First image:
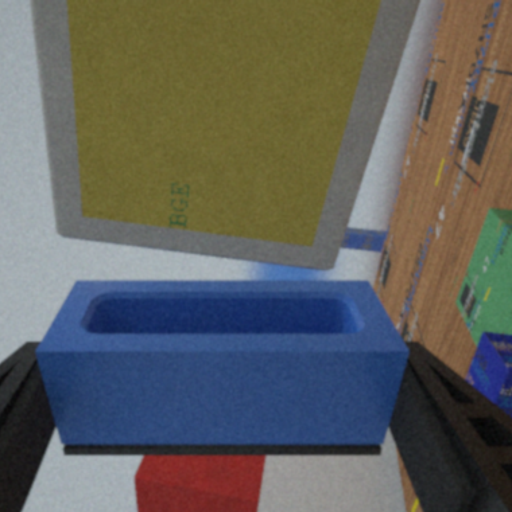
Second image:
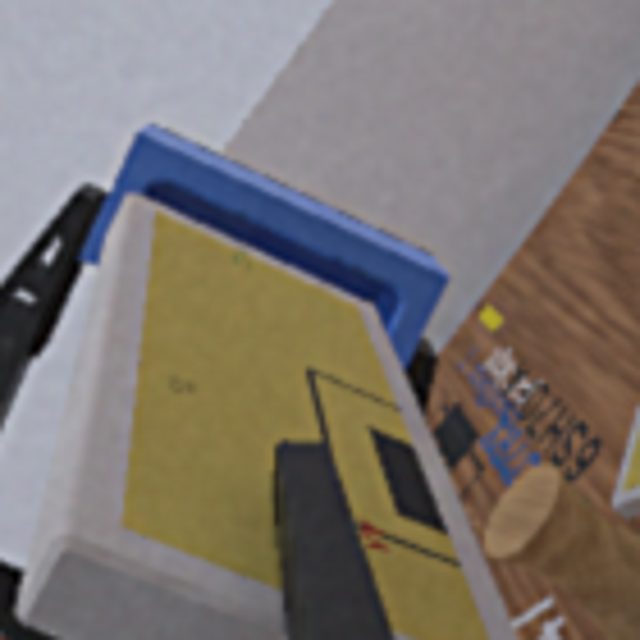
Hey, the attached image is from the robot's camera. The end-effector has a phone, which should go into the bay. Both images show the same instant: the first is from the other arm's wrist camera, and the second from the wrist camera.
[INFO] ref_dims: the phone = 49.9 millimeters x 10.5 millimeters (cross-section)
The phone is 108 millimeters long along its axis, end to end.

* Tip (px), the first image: (198, 242)
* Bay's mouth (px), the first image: (222, 311)
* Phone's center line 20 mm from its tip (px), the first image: (209, 132)
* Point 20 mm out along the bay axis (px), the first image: (222, 216)
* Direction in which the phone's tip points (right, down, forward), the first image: [-0.12, 0.78, 0.62]
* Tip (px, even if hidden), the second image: (242, 274)
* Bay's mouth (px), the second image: (265, 269)
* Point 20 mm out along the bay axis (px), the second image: (265, 291)
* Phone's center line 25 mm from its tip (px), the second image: (250, 327)
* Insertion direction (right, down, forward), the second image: [0.08, -0.11, 0.99]
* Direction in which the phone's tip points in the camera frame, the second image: [0.01, -0.25, 0.97]
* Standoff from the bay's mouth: 14.9 mm
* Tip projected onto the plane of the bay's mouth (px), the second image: (244, 259)
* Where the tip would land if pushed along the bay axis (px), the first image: (200, 311)
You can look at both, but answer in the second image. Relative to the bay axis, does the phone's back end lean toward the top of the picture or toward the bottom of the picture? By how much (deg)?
Down, 8°
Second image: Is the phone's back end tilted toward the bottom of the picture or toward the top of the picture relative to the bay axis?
Down
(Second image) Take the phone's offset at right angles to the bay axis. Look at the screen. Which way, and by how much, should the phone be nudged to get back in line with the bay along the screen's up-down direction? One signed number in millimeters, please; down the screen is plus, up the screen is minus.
+1.9 mm
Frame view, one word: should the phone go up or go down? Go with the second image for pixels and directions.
down
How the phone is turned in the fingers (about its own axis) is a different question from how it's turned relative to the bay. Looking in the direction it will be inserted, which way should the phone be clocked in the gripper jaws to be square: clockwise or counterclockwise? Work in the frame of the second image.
Counterclockwise
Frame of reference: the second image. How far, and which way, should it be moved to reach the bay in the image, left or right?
4.0 mm right
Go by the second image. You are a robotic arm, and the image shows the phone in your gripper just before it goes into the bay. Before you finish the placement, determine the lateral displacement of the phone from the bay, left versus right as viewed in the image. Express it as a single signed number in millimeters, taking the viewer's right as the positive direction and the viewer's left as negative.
-4.0 mm
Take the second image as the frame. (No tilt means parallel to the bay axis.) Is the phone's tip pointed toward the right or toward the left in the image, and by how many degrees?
Toward the left, 4°
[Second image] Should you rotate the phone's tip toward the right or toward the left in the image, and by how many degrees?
Toward the right, 4°
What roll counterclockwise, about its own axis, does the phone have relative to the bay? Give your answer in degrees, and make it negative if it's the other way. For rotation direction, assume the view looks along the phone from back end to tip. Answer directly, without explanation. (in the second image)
-2
